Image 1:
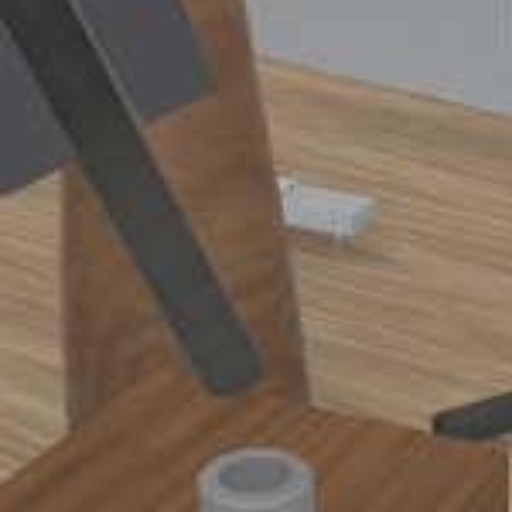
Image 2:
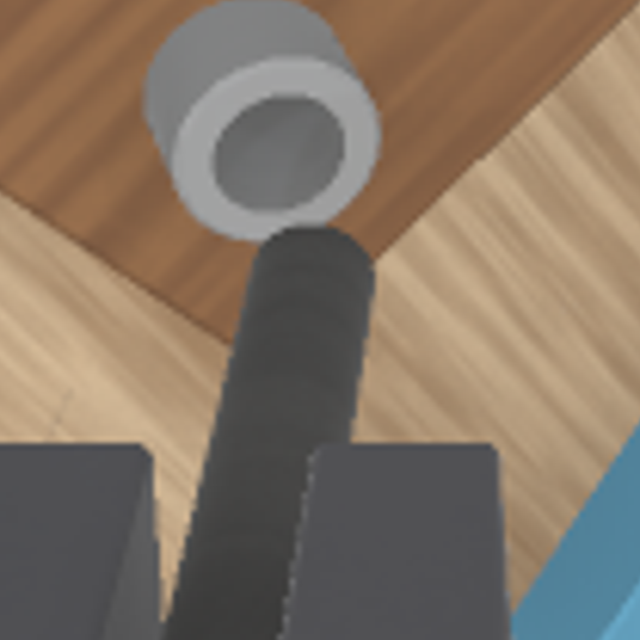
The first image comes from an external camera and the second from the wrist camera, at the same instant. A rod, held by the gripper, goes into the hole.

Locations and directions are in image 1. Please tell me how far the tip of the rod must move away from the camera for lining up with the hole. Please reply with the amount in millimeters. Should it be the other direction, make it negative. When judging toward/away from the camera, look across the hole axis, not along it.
0.6
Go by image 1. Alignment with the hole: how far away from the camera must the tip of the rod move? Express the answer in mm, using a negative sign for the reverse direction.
0.6
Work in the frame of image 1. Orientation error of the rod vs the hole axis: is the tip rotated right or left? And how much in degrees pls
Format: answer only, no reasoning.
21° right
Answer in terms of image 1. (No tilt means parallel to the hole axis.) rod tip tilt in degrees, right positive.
21
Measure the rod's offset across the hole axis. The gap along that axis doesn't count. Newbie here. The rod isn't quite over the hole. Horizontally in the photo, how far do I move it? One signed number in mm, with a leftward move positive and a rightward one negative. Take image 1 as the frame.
-1.2 mm
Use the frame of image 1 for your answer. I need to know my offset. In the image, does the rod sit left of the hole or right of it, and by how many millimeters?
Left of it, 1.2 mm
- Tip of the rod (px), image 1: (237, 382)
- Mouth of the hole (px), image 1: (255, 474)
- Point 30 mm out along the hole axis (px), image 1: (237, 236)
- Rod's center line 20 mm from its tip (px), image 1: (155, 232)
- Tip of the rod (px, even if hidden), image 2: (313, 274)
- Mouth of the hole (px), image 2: (279, 154)
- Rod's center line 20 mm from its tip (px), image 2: (275, 467)
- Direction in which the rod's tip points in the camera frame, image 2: [0.00, -0.39, 0.92]
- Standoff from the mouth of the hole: 12.6 mm
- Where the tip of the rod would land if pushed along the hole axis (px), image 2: (258, 162)
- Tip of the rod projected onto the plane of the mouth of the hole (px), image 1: (244, 478)
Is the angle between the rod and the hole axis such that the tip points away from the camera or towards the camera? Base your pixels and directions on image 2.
Away
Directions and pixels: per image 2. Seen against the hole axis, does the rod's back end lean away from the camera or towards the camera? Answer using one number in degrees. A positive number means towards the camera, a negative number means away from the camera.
13
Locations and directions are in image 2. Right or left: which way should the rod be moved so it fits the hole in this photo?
right
